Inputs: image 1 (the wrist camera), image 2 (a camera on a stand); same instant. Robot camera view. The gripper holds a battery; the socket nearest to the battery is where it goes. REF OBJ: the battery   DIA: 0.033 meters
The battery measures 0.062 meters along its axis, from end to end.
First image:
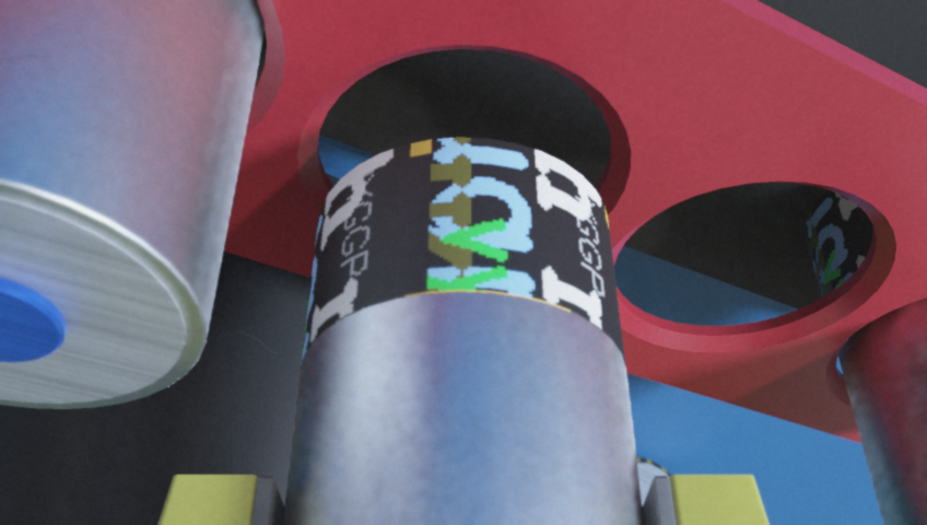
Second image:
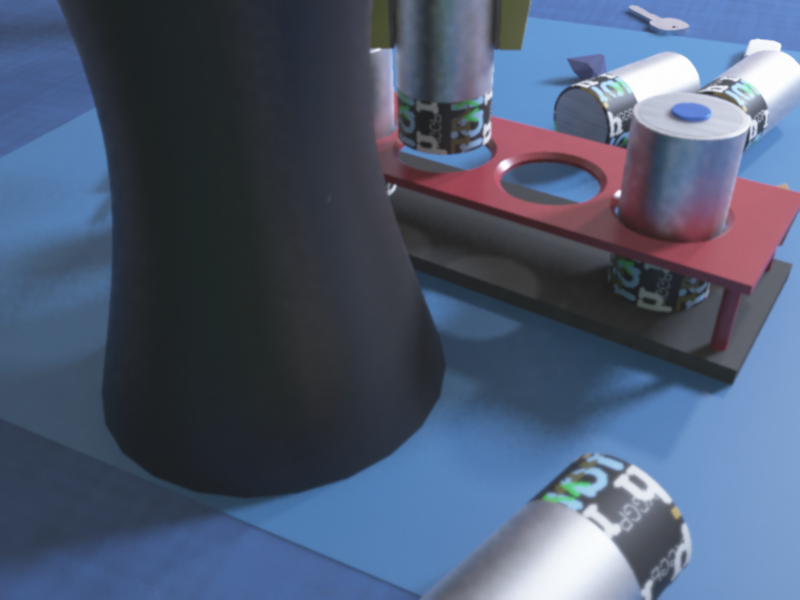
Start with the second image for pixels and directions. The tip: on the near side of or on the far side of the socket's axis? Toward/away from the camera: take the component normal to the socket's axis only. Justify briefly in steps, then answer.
The second image: tip at [444, 134], socket at [444, 147]
The first image: tip at [463, 236], socket at [464, 173]
Let g be the gap along the axis, d the offset away from the second image's camera, and s the offset to the right in the second image
s ≈ -0.3 mm
In the second image it looks 4.6 mm out along the axis: 0.9 g + 0.44 d = 4.6
In the first image it looks 7.1 mm out along the axis: 0.74 g - 0.67 d - 0.03 s = 7.1
Solving: g = 6.7 mm, d = -3.2 mm
=> Near side
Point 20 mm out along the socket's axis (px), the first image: [464, 318]
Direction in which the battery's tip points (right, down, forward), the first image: [0.00, -0.80, 0.60]
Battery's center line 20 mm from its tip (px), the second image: [444, 81]
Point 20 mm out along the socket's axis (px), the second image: [445, 96]
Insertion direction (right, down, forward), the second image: [0.02, 0.81, 0.59]
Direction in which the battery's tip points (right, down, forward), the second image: [0.02, 0.81, 0.59]
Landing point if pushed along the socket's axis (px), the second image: [443, 151]
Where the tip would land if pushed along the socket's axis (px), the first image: [463, 191]
